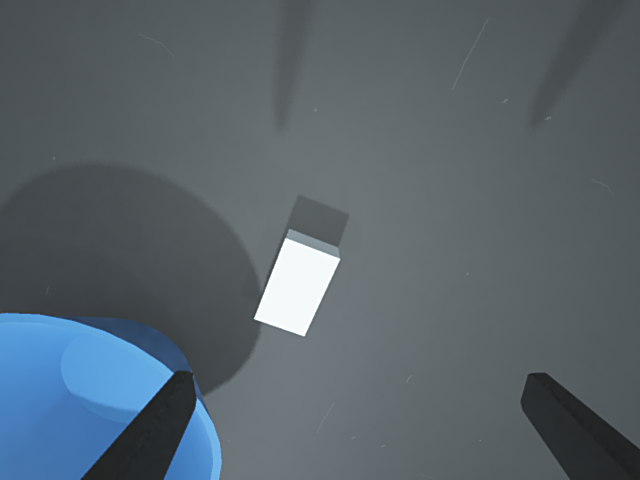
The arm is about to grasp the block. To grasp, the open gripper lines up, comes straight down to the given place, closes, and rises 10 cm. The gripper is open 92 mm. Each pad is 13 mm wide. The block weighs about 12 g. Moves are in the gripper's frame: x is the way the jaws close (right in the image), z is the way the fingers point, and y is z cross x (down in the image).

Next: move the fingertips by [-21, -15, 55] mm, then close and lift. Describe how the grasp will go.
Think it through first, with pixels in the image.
Open fingertips: [193, 260] and [402, 261]
Their height above the table: 7 mm
Way in: clear.
The fingers overlap it by 6 mm from their tips.
Width at the pads: 28 mm
Once gripped, the pads press on it head-on.
Weight: about 12 g
Center of mass: [296, 282], 12 mm horizontally from the middle of where it's gripped
The pads can hold that.
Answer: It's held firmly, and lifts cleanly.

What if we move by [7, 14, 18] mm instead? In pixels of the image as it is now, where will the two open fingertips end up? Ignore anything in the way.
[240, 377] and [501, 378]

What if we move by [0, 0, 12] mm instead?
[210, 356] and [499, 357]

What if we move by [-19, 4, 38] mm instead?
[186, 319] and [413, 320]

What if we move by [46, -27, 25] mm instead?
[353, 264] and [634, 264]

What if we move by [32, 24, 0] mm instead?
[310, 448] and [613, 451]

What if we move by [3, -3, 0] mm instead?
[204, 377] and [538, 379]

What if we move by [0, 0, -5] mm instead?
[187, 401] and [535, 403]

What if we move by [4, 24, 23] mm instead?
[238, 387] and [480, 388]
